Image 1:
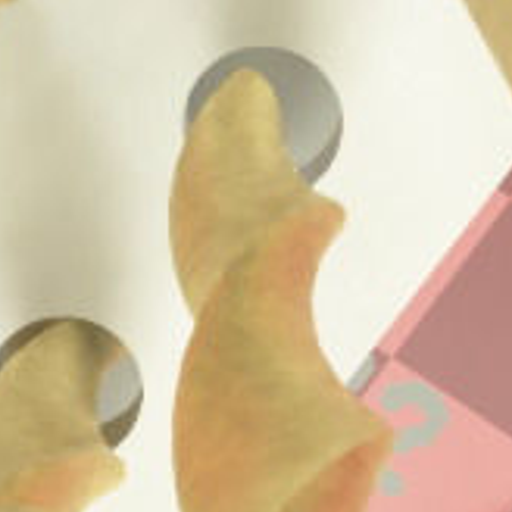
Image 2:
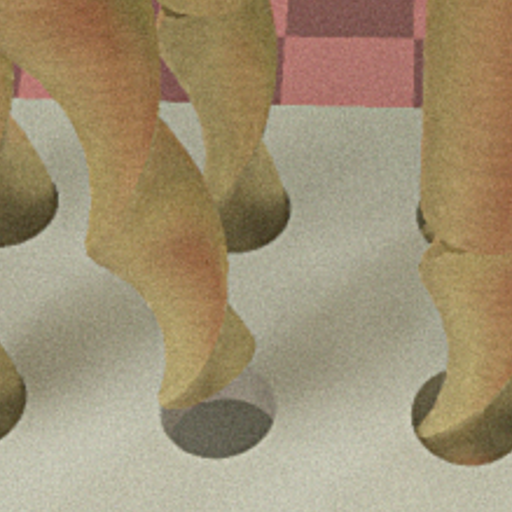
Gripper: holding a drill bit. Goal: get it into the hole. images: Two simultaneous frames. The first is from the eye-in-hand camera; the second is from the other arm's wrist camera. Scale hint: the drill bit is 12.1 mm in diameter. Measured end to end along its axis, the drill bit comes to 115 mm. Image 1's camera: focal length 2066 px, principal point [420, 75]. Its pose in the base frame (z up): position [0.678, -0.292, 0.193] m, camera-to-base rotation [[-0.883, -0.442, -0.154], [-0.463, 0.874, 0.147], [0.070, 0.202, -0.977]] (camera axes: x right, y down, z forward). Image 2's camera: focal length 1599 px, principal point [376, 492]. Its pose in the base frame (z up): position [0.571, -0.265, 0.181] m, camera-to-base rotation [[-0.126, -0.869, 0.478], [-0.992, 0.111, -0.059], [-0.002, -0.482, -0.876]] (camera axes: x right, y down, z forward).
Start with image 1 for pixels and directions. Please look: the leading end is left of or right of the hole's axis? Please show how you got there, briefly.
Leading end at [249, 144], hole at [263, 124]
Gap along the axis ≈ 6.0 mm
Pushed straight in, it lands at [250, 125]
Its miss has a component of 13.1 px left
Scale that way ≈ 12.97 px/mm
Offset = 13.1 / 12.97 = 1.0 mm
Answer: left
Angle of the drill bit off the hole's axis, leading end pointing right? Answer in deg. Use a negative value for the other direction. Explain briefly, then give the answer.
Leading end at [249, 144]
30 mm back along its center line: [269, 319]
If it were straight, that would be at [243, 260]
The difference has a component of 25.1 px right
At about 16.56 px/mm, that's 25.1 / 16.56 = 1.5 mm
Its rear end leans asin(1.5 / 30) = 3° that way, so its leading end points left
Answer: -3
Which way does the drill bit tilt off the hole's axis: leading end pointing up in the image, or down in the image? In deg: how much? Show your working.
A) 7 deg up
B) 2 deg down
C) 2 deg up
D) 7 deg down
Leading end at [249, 144]
30 mm back along its center line: [269, 319]
If it were straight, that would be at [243, 260]
The difference has a component of 61.3 px down in the image
At about 15.82 px/mm, that's 61.3 / 15.82 = 3.9 mm
Its rear end leans asin(3.9 / 30) = 7° that way, so its leading end points up in the image
Answer: A
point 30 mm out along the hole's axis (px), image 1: [260, 231]
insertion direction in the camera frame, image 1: [-0.07, -0.20, 0.98]
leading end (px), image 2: [207, 371]
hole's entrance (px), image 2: [218, 408]
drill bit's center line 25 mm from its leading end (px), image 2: [157, 245]
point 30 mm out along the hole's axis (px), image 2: [188, 232]
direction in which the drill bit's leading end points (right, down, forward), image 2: [0.08, 0.38, 0.92]
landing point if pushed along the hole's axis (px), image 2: [212, 402]
